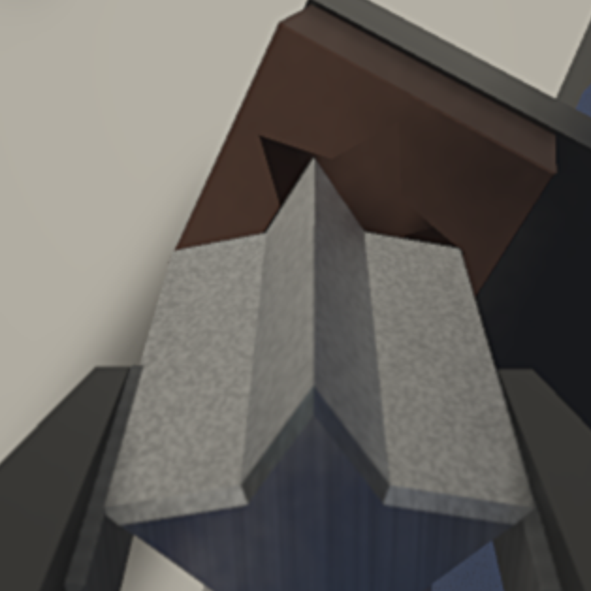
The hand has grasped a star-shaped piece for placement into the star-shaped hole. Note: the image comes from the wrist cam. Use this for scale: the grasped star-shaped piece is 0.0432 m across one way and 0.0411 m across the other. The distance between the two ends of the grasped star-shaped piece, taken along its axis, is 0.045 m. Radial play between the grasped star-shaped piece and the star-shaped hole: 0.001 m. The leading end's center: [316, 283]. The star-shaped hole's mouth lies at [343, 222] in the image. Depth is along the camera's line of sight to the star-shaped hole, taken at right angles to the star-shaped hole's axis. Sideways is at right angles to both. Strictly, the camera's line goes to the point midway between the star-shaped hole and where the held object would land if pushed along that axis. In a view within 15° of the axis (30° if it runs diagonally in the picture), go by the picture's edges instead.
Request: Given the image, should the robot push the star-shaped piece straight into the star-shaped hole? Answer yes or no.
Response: No. Swing the star-shaped piece's tail end 18° to the left, pivoting on its leading end. Roll it 25° clockwise, as seen from its tail end. Move the star-shaped piece 0.001 m to the left and 0.008 m away from the viewer. Then slide it straight in.
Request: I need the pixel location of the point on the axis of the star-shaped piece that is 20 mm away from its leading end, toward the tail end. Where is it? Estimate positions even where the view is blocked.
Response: [316, 381]
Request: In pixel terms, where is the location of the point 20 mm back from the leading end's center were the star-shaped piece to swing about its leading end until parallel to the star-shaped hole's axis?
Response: [273, 358]
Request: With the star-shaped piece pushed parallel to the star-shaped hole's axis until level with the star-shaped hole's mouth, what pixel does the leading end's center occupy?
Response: [366, 196]
